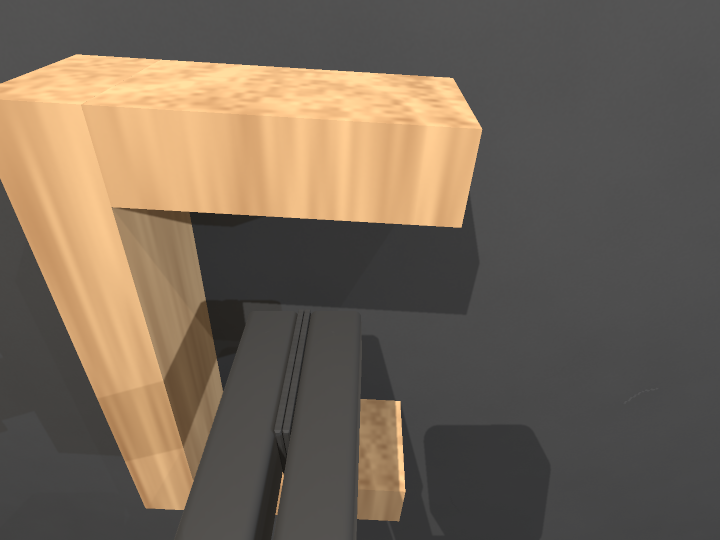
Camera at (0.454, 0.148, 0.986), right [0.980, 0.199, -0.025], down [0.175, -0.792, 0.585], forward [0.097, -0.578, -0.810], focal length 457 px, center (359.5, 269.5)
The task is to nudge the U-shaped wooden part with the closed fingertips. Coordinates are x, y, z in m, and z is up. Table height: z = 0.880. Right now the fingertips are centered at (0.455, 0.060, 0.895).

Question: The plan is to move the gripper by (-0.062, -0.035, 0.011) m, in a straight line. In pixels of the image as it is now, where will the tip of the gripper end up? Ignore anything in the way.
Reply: (69, 412)

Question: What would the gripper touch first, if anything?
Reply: The U-shaped wooden part

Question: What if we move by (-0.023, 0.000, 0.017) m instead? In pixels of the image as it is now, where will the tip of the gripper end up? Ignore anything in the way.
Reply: (203, 364)

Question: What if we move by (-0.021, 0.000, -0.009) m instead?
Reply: (239, 298)

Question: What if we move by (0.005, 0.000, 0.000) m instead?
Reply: (325, 334)

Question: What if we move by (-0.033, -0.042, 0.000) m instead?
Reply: (188, 409)
